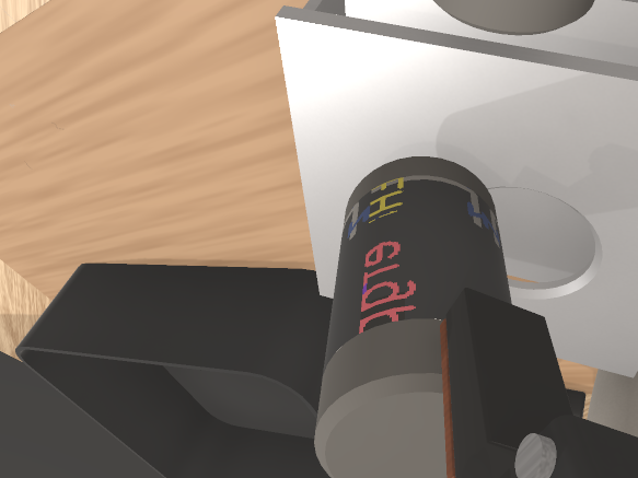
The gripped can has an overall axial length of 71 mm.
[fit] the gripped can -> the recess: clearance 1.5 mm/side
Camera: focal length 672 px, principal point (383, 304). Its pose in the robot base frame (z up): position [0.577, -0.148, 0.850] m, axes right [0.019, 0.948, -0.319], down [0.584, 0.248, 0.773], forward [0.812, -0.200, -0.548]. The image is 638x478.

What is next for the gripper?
Swing the gripped can's rear end 14.4° left and 16.2° farther from the camera, pivoting on its leading end. Shift the gripped can 26.1 mm right and 14.2 mm farther from the camera. Then guide it straight in.
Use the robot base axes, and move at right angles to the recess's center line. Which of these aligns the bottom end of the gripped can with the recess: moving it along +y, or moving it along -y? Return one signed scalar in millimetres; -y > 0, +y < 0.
-23.9
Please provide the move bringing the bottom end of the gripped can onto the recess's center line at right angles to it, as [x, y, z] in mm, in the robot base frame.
[17.6, 23.9, 0.0]
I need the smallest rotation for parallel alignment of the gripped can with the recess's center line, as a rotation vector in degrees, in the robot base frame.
[17, 14, 0]
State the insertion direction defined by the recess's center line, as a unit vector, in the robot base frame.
[0.00, 0.00, -1.00]
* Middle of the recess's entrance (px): (518, 247)
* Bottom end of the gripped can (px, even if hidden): (420, 219)
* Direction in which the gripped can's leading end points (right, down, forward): [0.03, -0.65, 0.76]
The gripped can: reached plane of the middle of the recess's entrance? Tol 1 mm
No
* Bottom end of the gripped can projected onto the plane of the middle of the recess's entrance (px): (435, 181)
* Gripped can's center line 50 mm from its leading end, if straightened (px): (349, 392)
